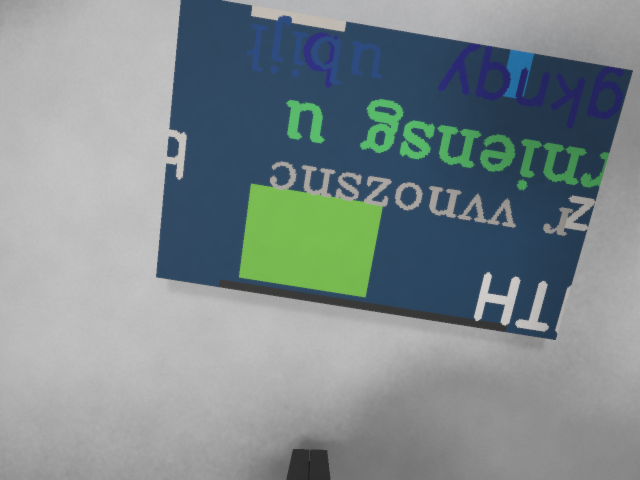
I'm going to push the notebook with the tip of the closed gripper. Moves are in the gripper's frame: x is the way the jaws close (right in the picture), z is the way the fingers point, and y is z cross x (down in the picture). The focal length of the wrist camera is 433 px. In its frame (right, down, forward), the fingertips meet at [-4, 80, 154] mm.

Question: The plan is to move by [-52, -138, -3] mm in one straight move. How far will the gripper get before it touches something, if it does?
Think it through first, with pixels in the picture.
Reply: Path of the gripper's tip: [309, 466] to [136, 45]
Height above the table: 5 mm to 8 mm
After 64 mm, a finger hits the notebook at [260, 292].
Answer: About 64 mm
